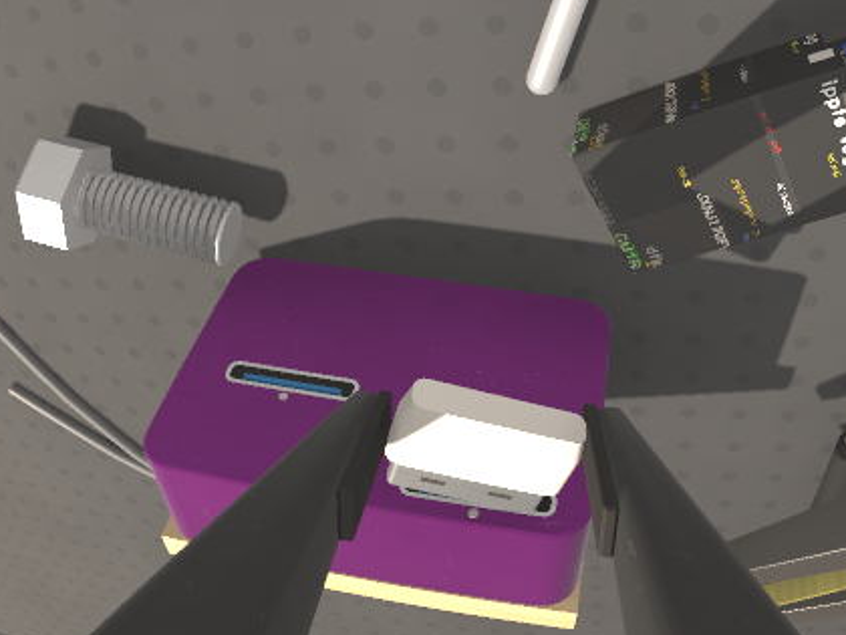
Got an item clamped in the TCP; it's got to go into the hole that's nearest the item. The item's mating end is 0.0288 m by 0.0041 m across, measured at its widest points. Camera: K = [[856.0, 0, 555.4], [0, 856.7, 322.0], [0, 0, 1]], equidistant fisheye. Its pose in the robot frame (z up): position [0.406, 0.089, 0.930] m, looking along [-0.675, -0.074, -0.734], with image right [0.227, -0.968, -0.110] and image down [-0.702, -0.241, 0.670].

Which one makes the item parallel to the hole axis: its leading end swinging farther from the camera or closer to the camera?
closer

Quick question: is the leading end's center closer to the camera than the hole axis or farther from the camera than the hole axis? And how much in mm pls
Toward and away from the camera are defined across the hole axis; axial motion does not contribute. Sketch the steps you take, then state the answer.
Leading end at (461, 490), hole at (477, 493)
Gap along the axis ≈ 5.9 mm
Pushed straight in, it lands at (461, 508)
Its miss has a component of 15.6 px closer to the camera
Scale that way ≈ 4.2 px/mm
Offset = 15.6 / 4.2 = 3.7 mm
Answer: closer, 3.7 mm

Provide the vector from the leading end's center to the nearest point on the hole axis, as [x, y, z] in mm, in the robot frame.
[0.4, -2.5, -4.2]

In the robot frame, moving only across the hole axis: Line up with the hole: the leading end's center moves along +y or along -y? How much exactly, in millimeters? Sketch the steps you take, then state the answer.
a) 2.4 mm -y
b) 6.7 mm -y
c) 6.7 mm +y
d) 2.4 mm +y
Move right ≈ 3.1 mm, along [0.14, -0.98, -0.16]
Move farther from the camera ≈ 3.7 mm, along [-0.02, 0.16, -0.99]
y: 3.1 × -0.98 + 3.7 × 0.16 = -2.4 mm
Answer: a

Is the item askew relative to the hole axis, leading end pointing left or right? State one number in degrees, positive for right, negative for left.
-14

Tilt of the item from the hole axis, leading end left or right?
left

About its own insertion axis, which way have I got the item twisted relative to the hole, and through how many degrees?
Counterclockwise, through 6 degrees.

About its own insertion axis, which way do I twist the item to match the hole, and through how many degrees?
Clockwise, through 6 degrees.

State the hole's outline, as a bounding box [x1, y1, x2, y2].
[406, 474, 551, 512]

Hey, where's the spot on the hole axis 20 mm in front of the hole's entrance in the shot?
(479, 428)

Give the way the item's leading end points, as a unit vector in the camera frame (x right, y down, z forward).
[-0.34, 0.65, 0.68]

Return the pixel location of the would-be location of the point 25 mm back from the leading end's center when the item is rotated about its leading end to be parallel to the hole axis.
(462, 402)

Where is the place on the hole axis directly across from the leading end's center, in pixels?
(478, 475)
